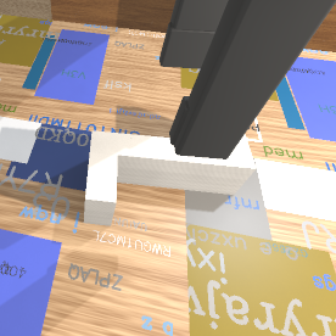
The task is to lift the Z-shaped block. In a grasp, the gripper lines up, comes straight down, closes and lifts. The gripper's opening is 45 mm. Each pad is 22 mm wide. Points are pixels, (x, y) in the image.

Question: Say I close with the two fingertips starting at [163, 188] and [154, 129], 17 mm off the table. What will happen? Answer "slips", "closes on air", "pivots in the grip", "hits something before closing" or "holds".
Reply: holds
